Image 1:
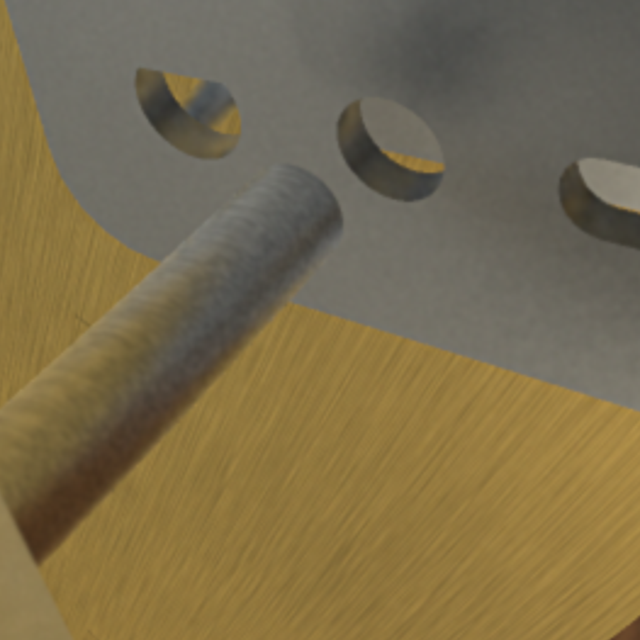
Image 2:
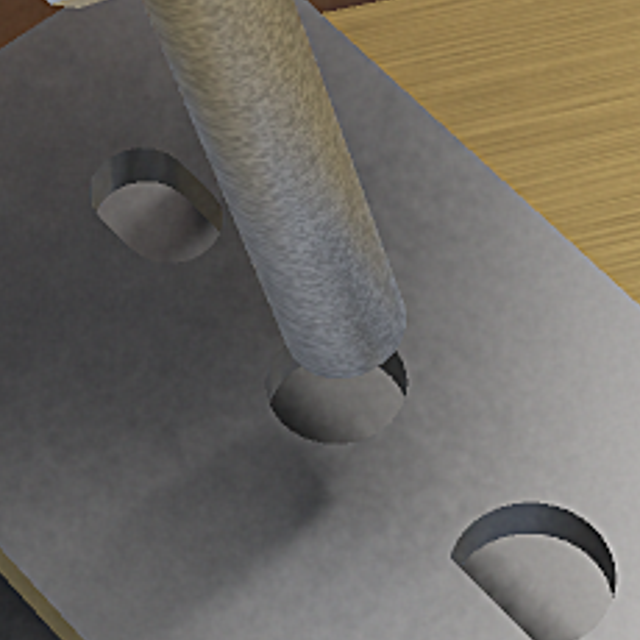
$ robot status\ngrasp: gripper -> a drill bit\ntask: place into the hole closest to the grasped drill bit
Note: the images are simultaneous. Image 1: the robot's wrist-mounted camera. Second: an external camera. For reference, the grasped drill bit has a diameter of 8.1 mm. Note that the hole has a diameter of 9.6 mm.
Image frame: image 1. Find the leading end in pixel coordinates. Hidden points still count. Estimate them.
[298, 209]
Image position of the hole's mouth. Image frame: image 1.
[389, 150]
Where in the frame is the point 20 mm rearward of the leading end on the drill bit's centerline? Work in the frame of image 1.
[158, 351]
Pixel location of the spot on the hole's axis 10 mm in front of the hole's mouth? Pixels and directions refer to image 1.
[328, 224]
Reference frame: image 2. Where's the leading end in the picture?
[348, 331]
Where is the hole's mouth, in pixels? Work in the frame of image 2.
[336, 383]
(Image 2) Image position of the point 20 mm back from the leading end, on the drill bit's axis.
[283, 164]
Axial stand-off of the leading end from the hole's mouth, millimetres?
10.1 mm
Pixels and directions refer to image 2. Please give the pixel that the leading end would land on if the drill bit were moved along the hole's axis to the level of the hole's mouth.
[350, 412]
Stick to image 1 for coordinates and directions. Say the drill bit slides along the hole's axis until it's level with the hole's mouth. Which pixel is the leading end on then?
[361, 136]
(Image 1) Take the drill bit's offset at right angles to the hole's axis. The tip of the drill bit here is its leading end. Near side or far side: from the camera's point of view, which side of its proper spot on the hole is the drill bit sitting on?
Far side
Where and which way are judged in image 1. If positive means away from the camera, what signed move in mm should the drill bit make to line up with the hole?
-0.9 mm
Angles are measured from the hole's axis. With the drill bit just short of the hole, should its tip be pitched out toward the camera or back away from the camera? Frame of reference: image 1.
Out toward the camera
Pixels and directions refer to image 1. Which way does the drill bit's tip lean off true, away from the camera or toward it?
Away
